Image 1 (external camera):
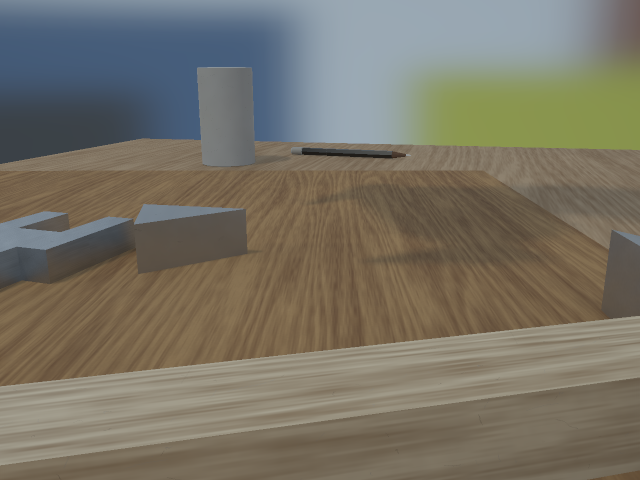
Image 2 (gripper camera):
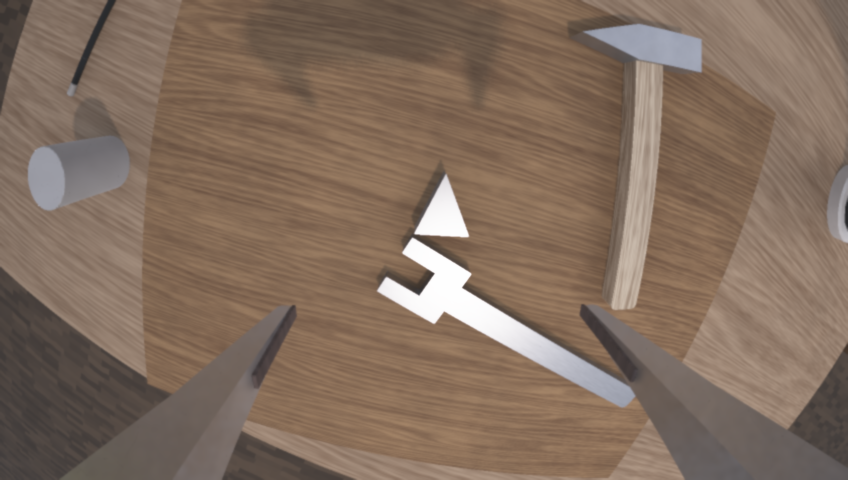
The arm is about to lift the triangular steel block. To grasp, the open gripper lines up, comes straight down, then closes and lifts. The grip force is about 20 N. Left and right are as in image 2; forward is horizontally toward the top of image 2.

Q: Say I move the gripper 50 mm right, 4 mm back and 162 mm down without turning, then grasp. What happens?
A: A finger hits the triangular steel block on the way in.

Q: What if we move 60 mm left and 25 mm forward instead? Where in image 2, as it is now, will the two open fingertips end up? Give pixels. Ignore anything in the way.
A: (143, 243) and (412, 245)

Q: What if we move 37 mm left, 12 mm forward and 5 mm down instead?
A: (202, 271) and (478, 275)
